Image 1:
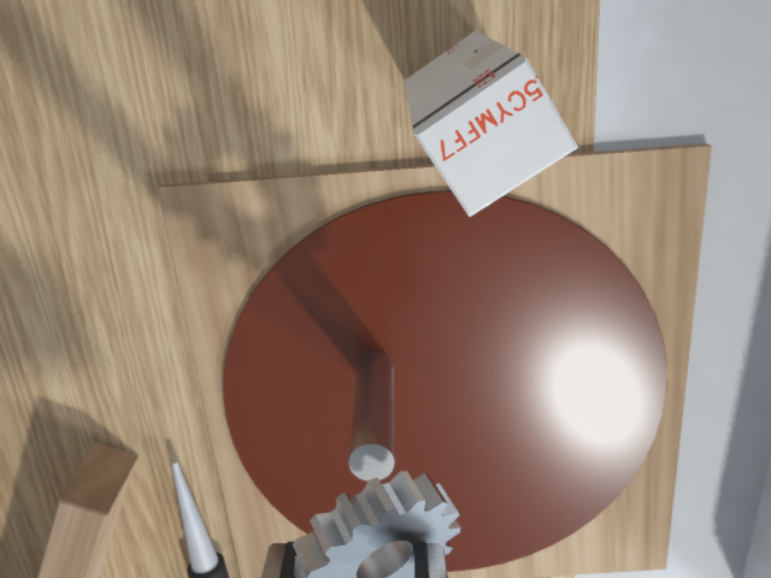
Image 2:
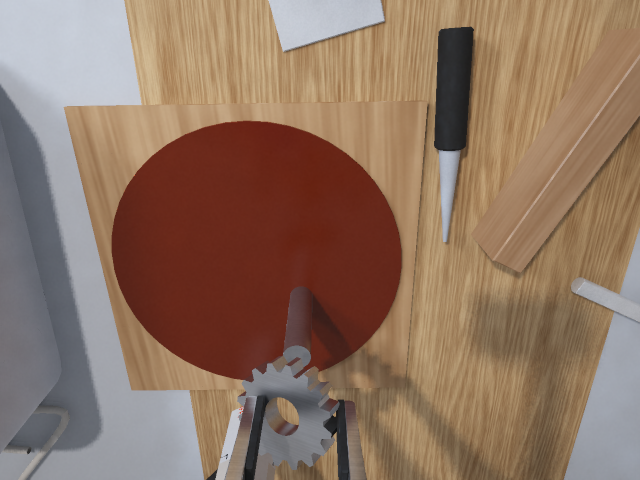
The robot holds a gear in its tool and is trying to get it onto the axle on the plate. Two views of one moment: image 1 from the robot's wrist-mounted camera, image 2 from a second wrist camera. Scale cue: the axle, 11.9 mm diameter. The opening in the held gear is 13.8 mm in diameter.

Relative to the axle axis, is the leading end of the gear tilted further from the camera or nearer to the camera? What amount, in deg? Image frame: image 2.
15.4 degrees further
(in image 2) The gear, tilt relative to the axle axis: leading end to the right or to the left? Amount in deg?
26.8 degrees right
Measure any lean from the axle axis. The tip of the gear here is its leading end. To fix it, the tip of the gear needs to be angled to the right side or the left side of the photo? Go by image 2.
It needs to be angled to the left side.
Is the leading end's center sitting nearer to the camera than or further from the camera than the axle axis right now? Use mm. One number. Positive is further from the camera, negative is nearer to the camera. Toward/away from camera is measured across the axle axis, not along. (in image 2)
1.4
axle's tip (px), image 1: [371, 462]
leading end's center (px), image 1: [368, 531]
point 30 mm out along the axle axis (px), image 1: [368, 547]
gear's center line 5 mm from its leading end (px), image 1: [378, 549]
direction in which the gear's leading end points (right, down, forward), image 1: [-0.45, -0.57, 0.69]
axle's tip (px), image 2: [296, 357]
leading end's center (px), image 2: [293, 406]
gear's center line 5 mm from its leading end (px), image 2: [286, 412]
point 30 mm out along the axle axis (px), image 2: [292, 410]
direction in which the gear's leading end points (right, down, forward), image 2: [0.43, -0.09, 0.90]
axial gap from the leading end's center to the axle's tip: 26.5 mm
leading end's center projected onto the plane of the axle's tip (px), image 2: [296, 359]
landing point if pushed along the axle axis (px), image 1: [371, 458]
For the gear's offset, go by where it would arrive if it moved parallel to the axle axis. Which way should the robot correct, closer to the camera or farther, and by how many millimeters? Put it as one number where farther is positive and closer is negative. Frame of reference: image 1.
+1.4 mm
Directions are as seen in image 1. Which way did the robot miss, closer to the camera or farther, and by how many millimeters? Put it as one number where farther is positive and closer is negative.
-1.4 mm
